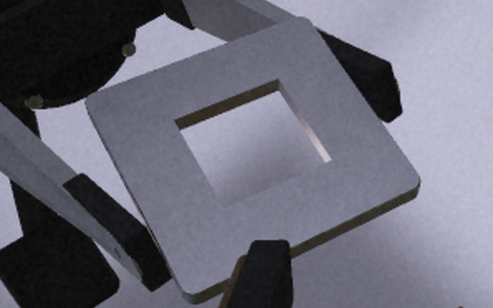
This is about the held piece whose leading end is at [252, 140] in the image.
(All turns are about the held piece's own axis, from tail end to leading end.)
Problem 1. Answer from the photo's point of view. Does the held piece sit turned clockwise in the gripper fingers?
Yes
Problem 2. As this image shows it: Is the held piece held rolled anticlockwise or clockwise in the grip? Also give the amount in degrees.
Clockwise, 12°
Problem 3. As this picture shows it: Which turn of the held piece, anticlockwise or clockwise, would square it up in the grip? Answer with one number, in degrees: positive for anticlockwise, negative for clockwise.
12
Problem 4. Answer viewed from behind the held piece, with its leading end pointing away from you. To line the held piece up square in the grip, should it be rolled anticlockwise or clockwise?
Clockwise
